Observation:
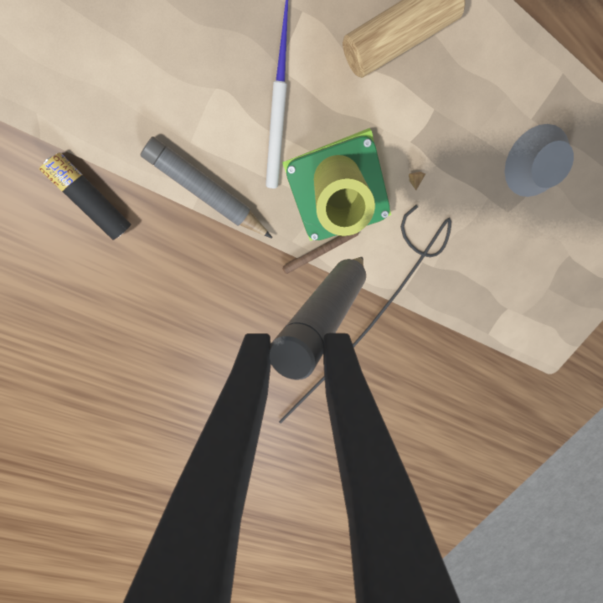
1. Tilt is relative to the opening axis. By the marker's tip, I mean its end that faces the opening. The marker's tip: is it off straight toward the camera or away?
Away, by 12°.
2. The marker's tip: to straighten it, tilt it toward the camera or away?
Toward, by 12°.
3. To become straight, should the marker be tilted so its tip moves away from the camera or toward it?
It should be tilted so its tip moves toward the camera.
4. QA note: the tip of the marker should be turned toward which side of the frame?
Left
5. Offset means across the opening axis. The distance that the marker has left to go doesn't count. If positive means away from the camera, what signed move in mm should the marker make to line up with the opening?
-19.6 mm
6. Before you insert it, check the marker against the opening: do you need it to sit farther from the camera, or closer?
Closer
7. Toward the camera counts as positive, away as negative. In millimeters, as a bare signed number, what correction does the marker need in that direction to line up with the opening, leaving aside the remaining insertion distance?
19.6
